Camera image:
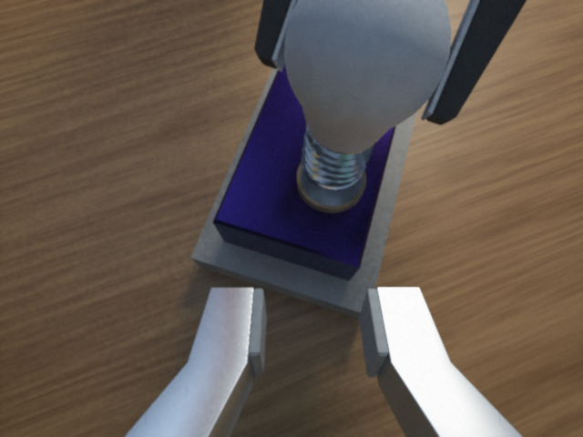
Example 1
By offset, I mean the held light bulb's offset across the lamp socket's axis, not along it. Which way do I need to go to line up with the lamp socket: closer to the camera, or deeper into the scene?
Closer to the camera.

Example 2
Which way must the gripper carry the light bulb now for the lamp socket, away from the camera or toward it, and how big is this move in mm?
Toward the camera, 0.9 mm.

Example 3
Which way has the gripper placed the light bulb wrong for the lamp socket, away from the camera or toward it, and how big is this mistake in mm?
Away from the camera, 0.9 mm.

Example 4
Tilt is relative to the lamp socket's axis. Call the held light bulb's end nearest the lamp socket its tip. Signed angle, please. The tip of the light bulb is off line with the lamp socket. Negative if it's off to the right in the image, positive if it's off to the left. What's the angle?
2°

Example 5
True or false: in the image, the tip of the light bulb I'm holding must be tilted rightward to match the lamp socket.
True

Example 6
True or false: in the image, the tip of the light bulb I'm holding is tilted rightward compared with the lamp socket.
False

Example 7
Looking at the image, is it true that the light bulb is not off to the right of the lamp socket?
Yes

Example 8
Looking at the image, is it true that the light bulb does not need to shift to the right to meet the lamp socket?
No

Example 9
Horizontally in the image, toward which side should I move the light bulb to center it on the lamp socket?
The right.

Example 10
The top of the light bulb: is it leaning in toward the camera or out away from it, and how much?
Out away from the camera, 5 degrees

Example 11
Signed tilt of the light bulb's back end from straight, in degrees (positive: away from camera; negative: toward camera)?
+5°

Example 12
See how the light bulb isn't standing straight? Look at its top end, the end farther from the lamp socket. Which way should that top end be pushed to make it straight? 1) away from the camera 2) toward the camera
2
